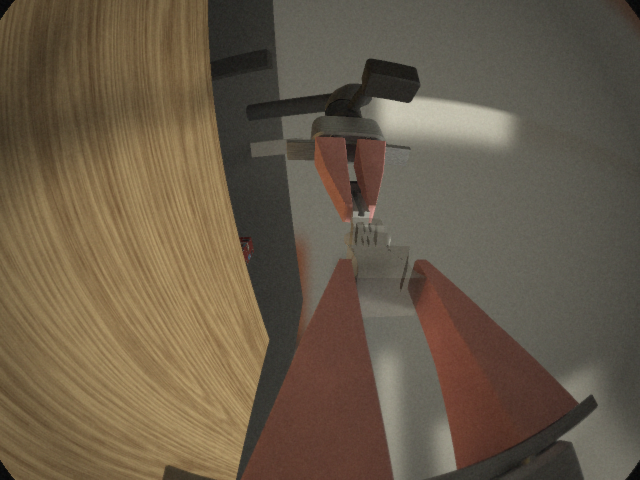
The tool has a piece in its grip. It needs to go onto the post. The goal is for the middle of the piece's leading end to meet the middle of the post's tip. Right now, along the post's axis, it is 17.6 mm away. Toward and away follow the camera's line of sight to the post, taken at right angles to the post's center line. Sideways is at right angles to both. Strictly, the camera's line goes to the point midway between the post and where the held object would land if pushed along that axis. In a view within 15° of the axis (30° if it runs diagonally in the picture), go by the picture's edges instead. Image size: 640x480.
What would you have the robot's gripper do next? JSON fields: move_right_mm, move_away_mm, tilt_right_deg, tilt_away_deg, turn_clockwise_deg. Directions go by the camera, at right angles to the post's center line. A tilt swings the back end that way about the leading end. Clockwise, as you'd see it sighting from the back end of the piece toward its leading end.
{"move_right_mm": 0.0, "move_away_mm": 0.0, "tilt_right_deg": 0, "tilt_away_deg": 0, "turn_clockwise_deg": 0}
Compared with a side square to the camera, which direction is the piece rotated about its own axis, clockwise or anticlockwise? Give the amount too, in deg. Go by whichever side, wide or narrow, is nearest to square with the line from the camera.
Clockwise, 24°
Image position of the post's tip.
[360, 219]
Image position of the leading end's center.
[365, 231]
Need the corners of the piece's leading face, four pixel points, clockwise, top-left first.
[351, 217], [381, 218], [377, 244], [349, 243]
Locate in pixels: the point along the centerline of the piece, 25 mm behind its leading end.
[372, 253]
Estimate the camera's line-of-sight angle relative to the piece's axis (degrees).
30°
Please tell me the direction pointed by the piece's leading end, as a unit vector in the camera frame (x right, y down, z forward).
[0.00, -0.50, 0.87]
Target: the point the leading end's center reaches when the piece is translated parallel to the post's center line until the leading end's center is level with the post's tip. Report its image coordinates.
[360, 219]
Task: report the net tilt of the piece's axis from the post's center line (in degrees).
0°
